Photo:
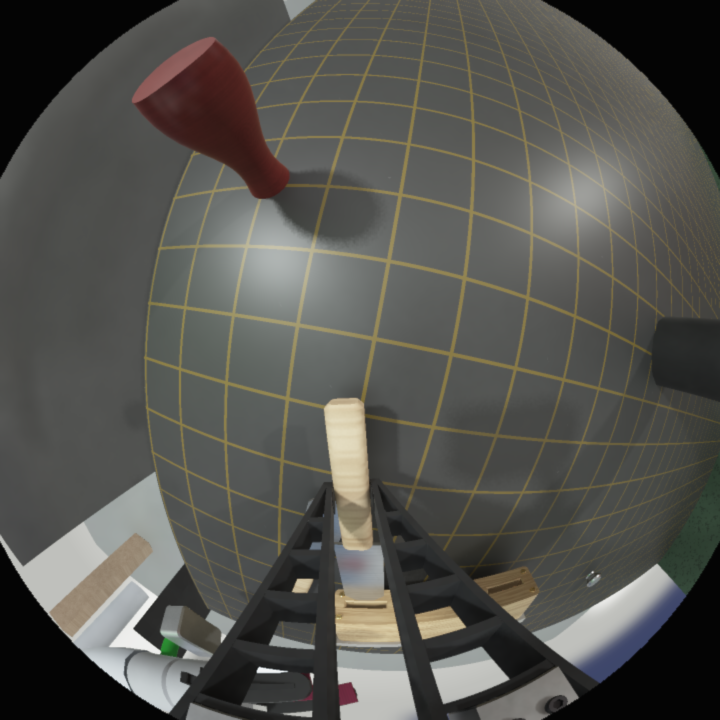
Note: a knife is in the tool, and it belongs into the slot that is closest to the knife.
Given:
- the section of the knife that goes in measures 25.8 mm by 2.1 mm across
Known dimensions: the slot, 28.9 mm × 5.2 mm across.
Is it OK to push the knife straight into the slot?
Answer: Yes. It's lined up and straight, so push it straight in.

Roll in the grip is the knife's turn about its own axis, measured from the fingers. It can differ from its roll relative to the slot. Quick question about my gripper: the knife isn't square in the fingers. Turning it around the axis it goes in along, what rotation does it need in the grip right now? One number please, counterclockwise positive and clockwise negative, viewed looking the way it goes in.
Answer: 9°

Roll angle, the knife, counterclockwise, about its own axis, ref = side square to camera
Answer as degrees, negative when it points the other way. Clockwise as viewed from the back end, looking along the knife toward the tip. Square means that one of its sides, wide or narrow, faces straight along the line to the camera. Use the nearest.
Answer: -9

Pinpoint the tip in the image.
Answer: [365, 599]

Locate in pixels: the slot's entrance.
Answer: [365, 604]

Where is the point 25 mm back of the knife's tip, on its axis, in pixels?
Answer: [363, 583]

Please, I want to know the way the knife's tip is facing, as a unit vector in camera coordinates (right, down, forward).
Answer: [0.07, 0.99, 0.12]

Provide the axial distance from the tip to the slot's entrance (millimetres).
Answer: 8.9

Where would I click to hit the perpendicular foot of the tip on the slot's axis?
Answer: [365, 599]

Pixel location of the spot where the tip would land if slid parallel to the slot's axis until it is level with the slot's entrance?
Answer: [365, 604]

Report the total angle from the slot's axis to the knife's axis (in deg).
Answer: 0
